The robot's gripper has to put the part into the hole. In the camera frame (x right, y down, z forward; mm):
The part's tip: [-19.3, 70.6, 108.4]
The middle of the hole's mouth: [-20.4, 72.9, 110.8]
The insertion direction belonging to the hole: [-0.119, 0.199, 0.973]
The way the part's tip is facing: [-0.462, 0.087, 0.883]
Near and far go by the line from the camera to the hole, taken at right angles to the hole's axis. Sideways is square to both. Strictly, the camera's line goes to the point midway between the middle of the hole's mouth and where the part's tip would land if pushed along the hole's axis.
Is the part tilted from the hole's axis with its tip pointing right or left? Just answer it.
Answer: left

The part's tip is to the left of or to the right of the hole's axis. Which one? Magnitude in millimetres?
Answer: right, 0.6 mm

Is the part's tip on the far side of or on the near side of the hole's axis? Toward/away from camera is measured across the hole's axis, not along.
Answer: near side

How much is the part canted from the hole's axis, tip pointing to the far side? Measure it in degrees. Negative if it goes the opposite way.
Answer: -3
